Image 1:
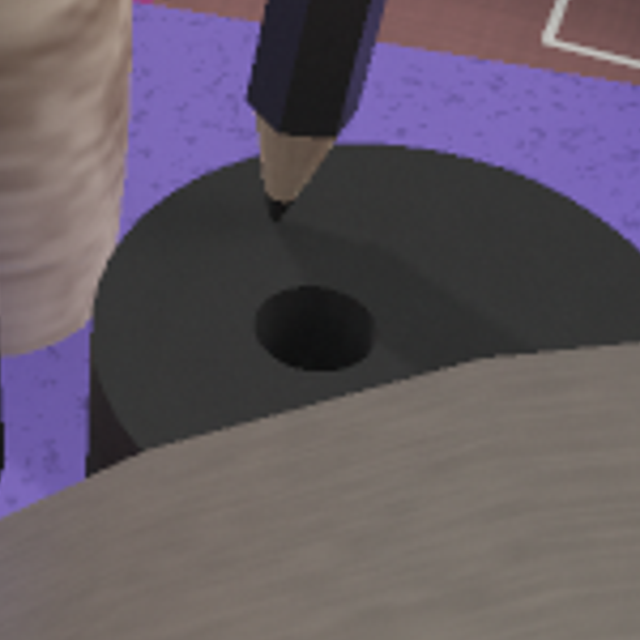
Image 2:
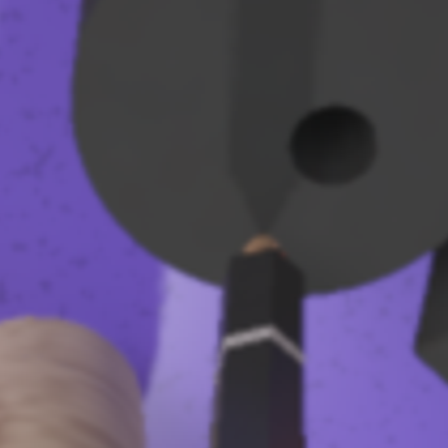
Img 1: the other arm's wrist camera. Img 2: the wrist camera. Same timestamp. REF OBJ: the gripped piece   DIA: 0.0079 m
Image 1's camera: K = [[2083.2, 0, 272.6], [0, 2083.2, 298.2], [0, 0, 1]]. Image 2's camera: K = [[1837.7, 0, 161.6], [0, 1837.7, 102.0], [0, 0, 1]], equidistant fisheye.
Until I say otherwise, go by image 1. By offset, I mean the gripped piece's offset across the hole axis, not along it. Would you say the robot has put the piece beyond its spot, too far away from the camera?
Yes
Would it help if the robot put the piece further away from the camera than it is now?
No
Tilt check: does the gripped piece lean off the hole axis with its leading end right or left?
Left
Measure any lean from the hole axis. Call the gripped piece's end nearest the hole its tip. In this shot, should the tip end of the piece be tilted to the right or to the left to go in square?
It should be tilted to the right.
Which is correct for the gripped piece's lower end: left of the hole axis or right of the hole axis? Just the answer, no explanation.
Left
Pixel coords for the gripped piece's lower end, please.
(274, 218)
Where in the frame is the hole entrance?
(315, 328)
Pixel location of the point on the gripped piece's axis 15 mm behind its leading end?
(315, 49)
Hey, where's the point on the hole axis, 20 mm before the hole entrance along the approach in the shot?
(347, 91)
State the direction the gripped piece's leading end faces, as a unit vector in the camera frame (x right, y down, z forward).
[-0.18, 0.72, 0.67]
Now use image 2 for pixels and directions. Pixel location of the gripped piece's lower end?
(264, 235)
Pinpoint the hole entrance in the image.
(333, 145)
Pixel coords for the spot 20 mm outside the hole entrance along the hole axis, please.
(353, 252)
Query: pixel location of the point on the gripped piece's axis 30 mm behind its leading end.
(258, 393)
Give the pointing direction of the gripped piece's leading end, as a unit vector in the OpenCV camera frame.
[0.07, -0.36, 0.93]
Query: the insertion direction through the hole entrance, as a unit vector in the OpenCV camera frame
[0.00, -0.42, 0.91]
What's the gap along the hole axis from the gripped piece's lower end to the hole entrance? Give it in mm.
0.2 mm
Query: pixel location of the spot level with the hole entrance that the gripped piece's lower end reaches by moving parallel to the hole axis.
(264, 235)
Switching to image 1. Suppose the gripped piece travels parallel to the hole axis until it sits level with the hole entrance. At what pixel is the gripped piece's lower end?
(274, 220)
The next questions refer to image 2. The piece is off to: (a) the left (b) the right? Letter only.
a
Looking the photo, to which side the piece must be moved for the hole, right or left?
Right
